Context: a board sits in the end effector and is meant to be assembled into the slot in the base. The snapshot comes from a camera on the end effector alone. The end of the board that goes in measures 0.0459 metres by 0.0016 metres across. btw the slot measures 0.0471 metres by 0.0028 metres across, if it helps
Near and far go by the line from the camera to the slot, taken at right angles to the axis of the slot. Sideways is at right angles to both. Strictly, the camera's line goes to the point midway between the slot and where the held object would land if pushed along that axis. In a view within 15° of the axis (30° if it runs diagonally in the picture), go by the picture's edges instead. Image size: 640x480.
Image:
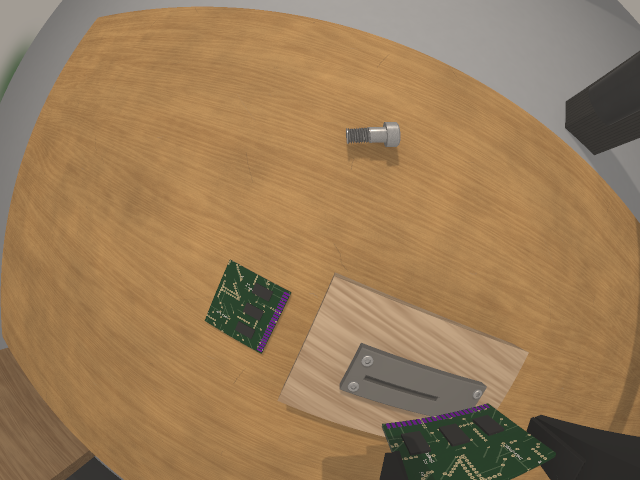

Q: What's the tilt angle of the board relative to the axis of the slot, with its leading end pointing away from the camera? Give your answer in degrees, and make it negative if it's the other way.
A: 4
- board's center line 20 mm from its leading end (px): [460, 442]
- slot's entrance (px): [403, 390]
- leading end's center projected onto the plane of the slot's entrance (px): [411, 369]
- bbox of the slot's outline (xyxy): [363, 375, 438, 401]
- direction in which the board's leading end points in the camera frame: [0.01, 0.12, 0.99]

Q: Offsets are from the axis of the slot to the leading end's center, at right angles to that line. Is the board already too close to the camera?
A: Yes

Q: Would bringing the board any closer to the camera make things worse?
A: Yes

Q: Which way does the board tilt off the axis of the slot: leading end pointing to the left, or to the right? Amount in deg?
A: left, 5°

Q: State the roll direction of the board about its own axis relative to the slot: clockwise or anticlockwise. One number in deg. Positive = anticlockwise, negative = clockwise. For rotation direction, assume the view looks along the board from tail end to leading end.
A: 24

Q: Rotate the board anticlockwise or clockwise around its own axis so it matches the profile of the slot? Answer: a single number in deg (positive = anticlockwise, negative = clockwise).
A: -24
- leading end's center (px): [438, 416]
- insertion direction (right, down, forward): [0.07, 0.02, 1.00]
